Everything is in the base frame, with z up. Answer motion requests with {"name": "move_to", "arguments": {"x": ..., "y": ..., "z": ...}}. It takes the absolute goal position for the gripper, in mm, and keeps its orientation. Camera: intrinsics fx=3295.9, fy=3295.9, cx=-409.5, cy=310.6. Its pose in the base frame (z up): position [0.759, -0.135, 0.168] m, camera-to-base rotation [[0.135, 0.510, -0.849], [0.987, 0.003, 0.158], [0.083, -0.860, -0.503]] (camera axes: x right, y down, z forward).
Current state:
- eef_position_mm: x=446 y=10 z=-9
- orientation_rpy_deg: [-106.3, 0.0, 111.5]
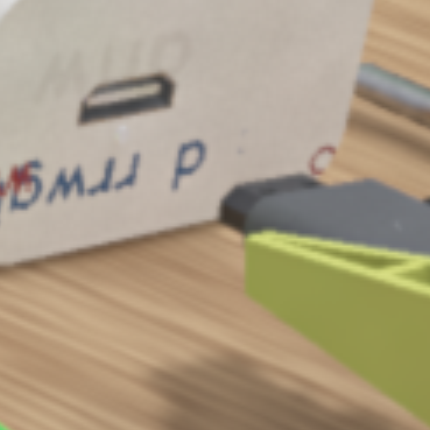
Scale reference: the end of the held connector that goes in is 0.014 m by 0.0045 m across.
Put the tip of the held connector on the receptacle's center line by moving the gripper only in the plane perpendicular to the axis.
{"name": "move_to", "arguments": {"x": 446, "y": 10, "z": -9}}
